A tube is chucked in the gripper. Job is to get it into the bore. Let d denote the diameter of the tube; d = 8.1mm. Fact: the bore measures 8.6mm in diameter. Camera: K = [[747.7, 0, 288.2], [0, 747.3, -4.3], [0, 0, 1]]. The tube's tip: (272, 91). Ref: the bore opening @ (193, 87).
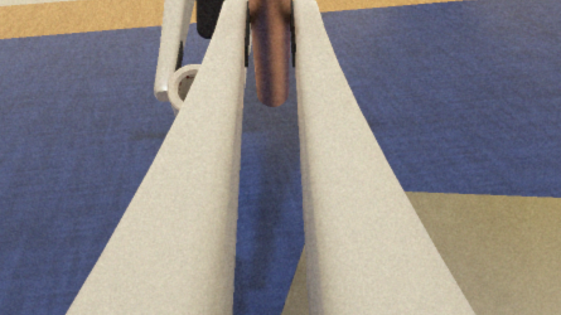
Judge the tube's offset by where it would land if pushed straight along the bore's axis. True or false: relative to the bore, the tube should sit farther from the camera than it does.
True
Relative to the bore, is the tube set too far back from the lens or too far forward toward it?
Too far forward toward the lens, 7 mm.
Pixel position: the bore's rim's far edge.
(191, 72)
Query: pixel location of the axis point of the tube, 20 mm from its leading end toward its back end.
(271, 59)
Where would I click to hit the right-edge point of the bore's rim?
(210, 85)
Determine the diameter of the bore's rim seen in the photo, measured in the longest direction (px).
34
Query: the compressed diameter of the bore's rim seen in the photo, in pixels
30
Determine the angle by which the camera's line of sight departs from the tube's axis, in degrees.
21.4
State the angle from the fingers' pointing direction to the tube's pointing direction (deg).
51.2
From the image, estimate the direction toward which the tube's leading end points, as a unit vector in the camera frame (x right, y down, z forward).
[0.00, 0.48, 0.88]
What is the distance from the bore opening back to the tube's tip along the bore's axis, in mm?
6
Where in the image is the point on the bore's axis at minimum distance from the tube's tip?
(191, 79)
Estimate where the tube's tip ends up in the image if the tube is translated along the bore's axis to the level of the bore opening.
(273, 99)
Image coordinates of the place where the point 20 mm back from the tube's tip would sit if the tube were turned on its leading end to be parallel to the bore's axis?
(271, 59)
